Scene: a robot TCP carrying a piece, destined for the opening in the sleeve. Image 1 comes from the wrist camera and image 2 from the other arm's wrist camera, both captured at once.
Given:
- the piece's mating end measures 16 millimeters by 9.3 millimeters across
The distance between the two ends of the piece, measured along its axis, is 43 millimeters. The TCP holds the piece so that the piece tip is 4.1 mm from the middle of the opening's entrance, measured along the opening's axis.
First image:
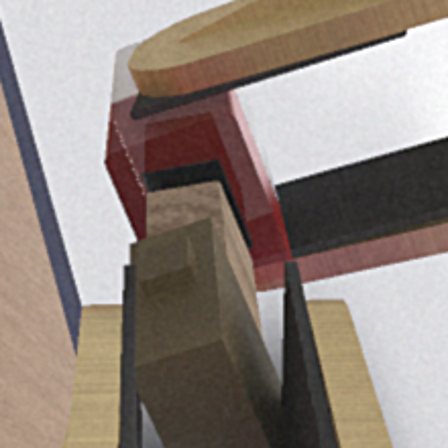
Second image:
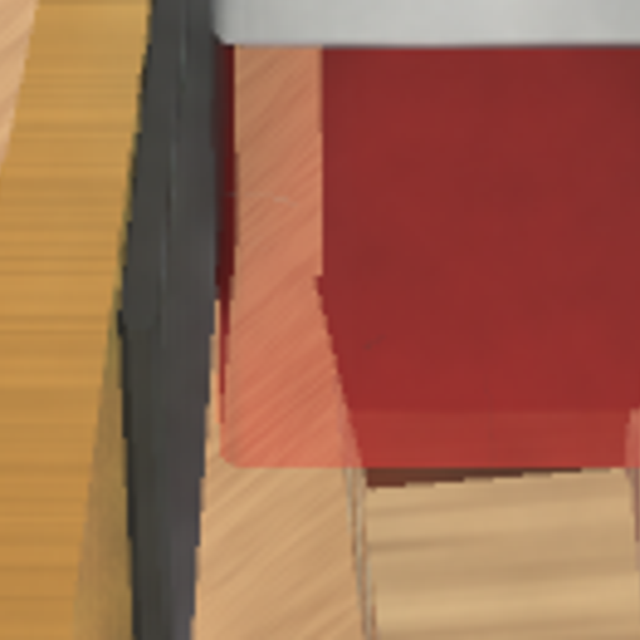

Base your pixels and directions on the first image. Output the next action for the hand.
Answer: Swing the piece's rear end 6° towards the camera, pivoting on its leading end. Then guide it straight in.
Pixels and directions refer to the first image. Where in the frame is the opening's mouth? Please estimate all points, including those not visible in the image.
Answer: [200, 216]
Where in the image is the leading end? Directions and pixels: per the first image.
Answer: [201, 229]
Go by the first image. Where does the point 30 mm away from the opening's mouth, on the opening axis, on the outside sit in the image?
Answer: [209, 326]
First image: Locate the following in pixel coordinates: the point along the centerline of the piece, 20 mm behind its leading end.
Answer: [208, 317]
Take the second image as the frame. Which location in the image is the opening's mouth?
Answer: [491, 342]
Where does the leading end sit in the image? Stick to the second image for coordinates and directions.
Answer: [491, 416]
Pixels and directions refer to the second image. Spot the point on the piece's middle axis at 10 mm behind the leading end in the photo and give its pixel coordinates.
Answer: [509, 584]
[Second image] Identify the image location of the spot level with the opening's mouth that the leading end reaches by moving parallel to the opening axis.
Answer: [492, 342]
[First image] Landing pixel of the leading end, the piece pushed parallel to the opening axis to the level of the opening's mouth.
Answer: [200, 216]
